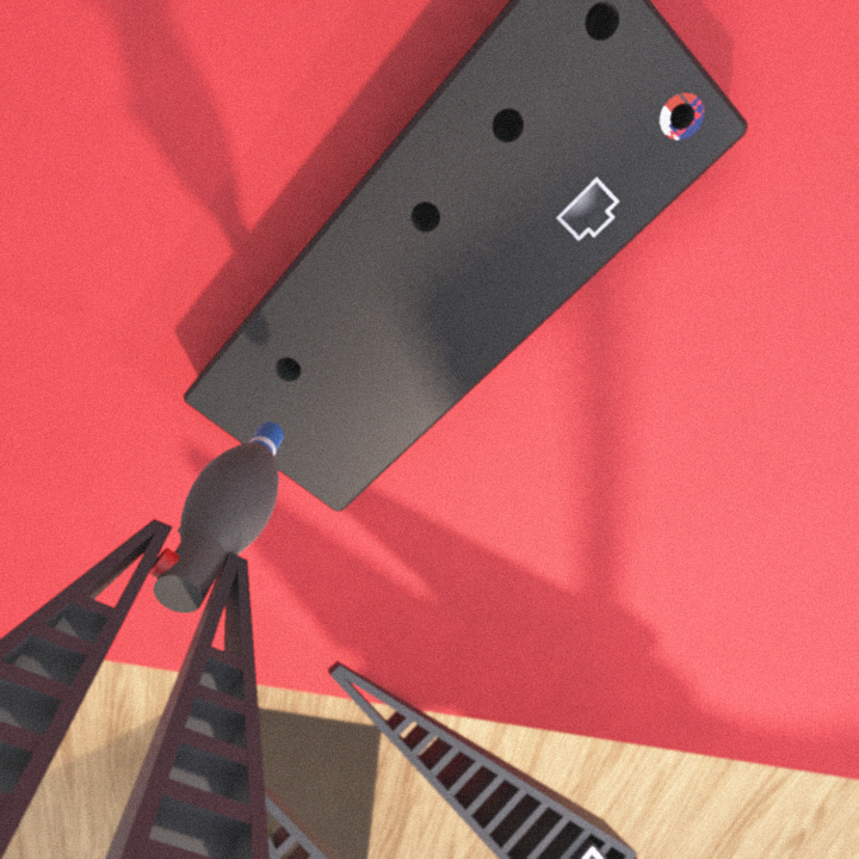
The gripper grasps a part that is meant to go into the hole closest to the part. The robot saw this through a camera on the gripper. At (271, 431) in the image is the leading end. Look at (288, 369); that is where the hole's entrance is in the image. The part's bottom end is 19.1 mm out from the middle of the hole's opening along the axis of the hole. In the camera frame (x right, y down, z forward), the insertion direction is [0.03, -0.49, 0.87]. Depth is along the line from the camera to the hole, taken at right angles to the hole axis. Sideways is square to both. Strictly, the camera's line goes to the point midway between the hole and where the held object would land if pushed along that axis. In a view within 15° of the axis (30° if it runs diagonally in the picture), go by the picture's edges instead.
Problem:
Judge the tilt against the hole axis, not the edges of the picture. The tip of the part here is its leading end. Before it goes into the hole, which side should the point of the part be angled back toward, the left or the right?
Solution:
It should be angled back toward the left.
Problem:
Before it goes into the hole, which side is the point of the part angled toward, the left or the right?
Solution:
It's angled toward the right.
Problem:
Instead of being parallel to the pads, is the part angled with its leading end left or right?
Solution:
right
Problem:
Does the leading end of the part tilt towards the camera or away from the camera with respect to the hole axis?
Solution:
towards
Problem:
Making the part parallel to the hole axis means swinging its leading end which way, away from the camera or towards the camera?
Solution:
away
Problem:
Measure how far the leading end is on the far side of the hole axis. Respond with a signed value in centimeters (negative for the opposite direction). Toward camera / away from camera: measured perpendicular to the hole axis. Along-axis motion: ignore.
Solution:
0.96
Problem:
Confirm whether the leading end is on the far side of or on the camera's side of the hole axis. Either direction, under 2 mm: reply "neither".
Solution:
far side
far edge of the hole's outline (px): (282, 380)
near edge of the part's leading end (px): (275, 423)
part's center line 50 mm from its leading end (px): (204, 548)
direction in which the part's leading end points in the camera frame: [0.10, -0.51, 0.86]
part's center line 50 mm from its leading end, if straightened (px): (218, 544)
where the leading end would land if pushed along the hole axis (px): (286, 400)
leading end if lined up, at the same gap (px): (273, 398)
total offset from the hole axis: 1.02 cm
